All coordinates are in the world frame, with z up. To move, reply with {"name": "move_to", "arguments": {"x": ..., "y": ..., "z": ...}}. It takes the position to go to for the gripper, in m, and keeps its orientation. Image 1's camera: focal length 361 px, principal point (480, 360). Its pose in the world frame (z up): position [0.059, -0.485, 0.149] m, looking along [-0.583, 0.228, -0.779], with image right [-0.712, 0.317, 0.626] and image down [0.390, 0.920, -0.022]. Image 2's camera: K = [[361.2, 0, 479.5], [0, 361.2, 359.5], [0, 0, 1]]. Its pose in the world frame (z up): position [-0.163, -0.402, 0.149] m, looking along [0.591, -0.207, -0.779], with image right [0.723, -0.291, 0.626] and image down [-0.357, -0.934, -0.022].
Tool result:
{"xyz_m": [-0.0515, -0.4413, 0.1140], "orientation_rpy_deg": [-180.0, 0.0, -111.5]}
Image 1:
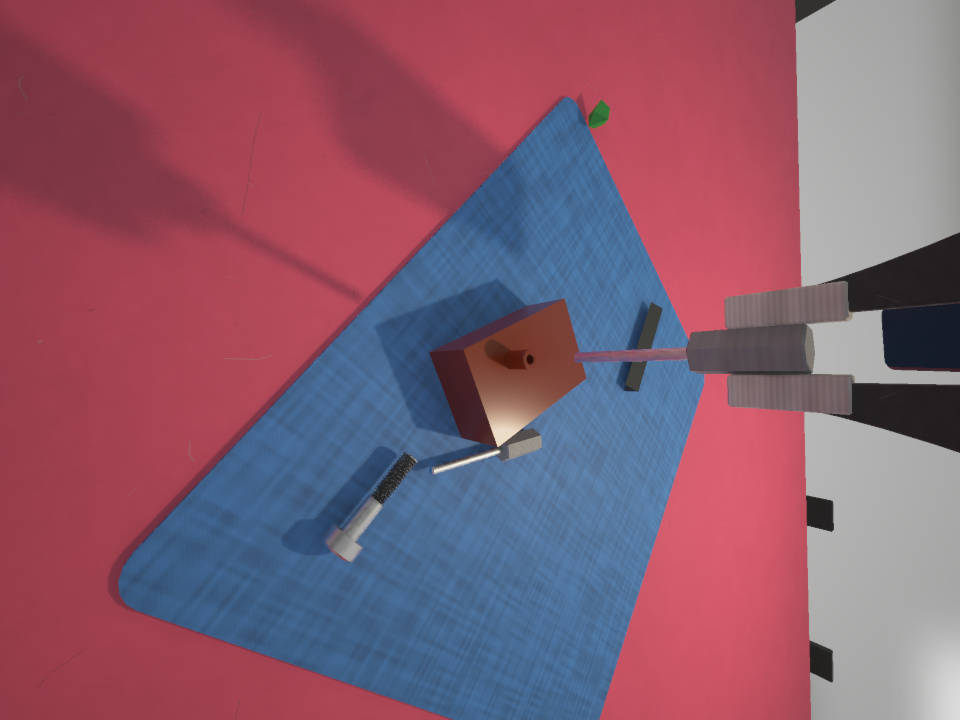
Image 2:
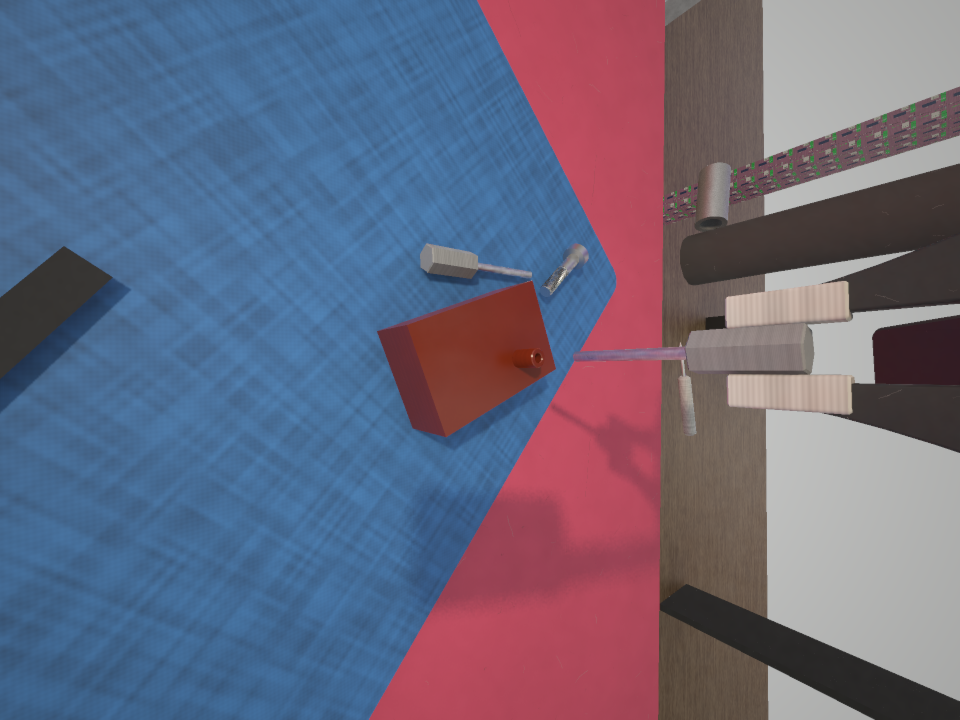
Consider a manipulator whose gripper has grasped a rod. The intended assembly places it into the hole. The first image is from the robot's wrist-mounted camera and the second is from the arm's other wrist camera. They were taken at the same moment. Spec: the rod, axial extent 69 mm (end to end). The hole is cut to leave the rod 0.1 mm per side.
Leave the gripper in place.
{"name": "move_to", "arguments": {"x": -0.0515, "y": -0.4413, "z": 0.1140}}

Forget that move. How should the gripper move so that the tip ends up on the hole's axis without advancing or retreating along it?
{"name": "move_to", "arguments": {"x": -0.0487, "y": -0.4423, "z": 0.1140}}
